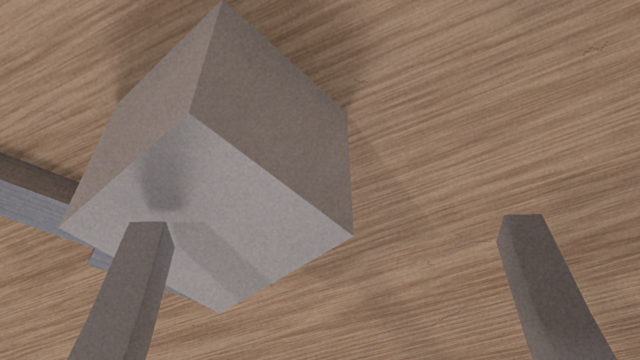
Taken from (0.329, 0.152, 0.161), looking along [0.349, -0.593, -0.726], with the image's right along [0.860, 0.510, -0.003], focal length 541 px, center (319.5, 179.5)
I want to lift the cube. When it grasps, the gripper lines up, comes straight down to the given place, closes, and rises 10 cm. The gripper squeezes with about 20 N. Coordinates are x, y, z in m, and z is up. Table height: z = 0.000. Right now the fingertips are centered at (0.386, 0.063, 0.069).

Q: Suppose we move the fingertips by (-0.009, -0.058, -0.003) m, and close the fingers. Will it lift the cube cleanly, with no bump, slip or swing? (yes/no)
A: no

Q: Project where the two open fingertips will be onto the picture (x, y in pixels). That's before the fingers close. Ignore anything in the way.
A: (83, 320) and (346, 316)

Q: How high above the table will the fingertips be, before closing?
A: 0.066 m

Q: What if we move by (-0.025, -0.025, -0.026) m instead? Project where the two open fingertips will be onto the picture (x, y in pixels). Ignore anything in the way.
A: (81, 188) and (359, 182)

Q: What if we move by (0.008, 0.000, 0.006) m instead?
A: (194, 264) and (528, 258)

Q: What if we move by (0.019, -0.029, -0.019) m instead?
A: (205, 259) and (465, 255)

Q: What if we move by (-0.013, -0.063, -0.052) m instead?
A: (111, 213) and (328, 209)

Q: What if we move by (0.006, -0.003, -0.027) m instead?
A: (204, 179) and (485, 173)

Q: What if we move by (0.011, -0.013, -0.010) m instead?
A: (198, 247) and (488, 242)
